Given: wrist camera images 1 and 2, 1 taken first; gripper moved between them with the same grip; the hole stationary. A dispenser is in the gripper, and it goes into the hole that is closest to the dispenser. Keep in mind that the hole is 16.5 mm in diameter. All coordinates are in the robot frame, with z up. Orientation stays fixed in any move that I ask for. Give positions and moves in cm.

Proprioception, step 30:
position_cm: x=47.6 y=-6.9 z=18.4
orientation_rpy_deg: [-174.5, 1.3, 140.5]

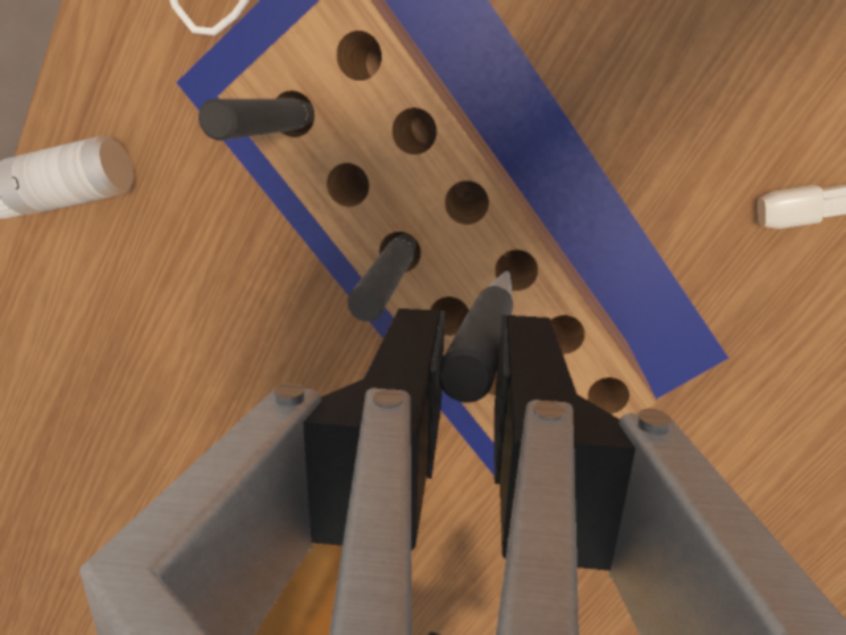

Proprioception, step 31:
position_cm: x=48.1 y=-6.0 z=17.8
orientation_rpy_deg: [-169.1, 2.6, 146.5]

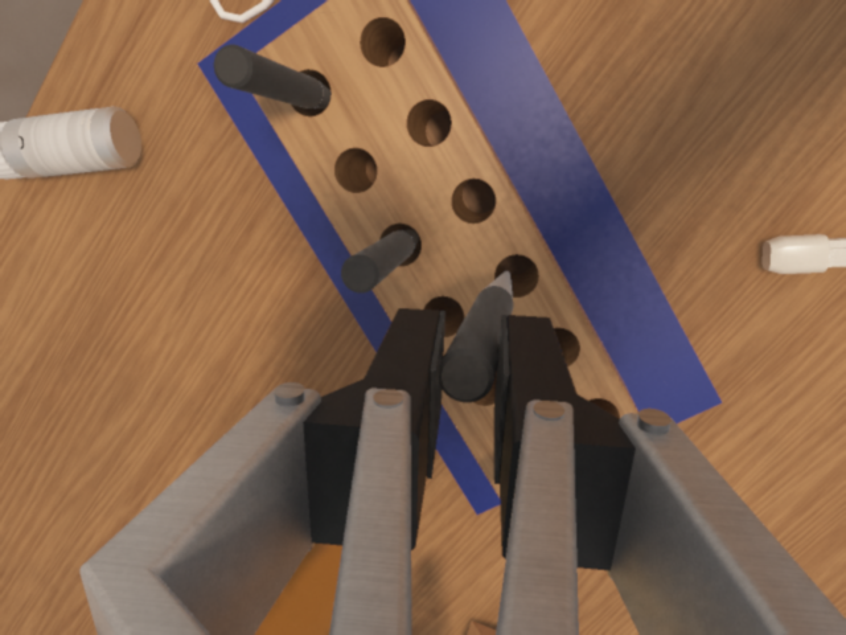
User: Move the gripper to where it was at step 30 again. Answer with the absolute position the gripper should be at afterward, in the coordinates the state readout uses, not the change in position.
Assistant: x=47.6 y=-6.9 z=18.4
